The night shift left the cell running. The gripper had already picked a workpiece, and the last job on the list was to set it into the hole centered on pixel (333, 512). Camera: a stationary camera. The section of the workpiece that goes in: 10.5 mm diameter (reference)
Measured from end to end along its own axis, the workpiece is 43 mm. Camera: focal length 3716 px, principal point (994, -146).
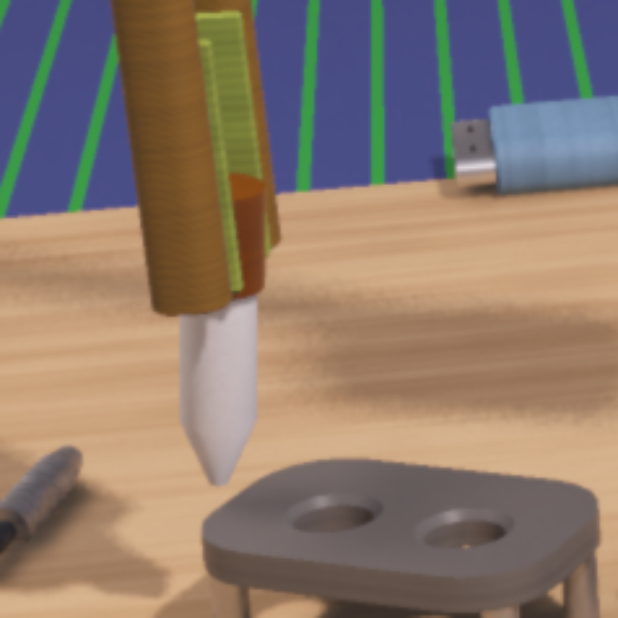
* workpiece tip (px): (218, 482)
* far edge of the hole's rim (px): (331, 497)
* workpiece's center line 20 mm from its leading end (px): (218, 345)
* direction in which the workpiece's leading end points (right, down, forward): [-0.05, 0.97, 0.23]
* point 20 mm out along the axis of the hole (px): (321, 374)
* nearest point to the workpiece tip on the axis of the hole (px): (331, 492)
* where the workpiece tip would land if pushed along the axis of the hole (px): (220, 502)
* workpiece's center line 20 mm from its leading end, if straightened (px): (206, 345)
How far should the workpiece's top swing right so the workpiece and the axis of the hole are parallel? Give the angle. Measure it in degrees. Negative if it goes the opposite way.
-5
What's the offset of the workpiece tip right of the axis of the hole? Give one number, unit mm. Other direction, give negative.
-15.0
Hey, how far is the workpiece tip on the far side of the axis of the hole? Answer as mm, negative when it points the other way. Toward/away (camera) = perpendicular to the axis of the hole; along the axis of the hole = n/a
+8.5
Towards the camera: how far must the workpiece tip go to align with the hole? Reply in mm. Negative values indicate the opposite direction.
+8.5
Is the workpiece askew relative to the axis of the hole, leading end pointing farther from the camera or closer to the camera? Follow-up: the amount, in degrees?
farther, 2 deg
